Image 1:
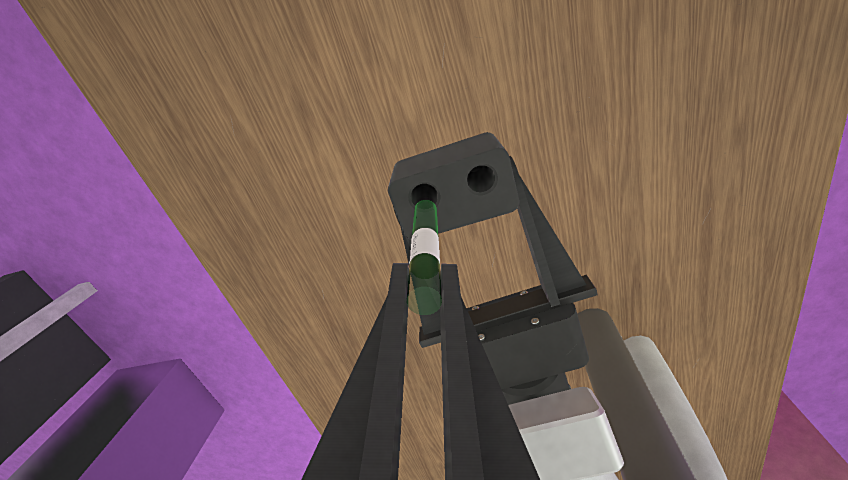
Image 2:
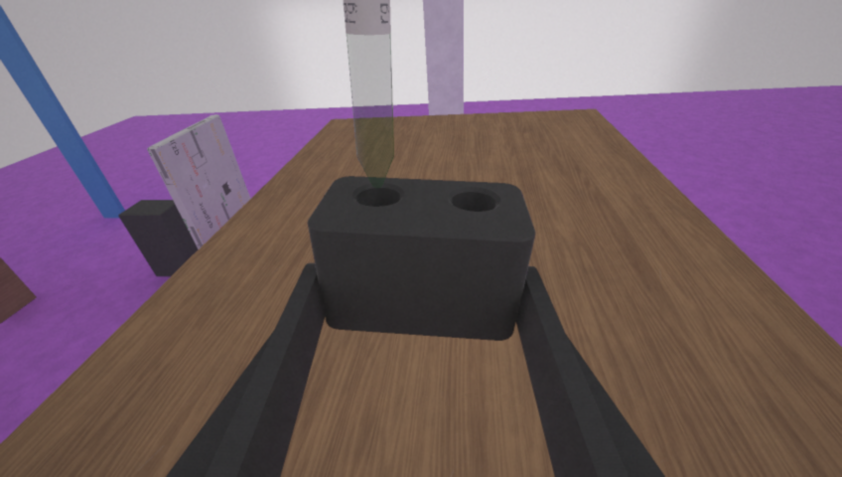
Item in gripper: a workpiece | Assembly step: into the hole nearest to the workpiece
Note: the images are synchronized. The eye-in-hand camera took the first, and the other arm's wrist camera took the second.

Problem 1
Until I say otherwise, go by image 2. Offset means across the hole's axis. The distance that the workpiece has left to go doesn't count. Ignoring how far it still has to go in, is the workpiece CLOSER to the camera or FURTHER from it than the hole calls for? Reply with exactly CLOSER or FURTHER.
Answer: CLOSER
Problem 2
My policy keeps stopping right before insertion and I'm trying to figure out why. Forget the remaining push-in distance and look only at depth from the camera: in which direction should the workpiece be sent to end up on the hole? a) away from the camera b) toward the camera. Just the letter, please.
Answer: a
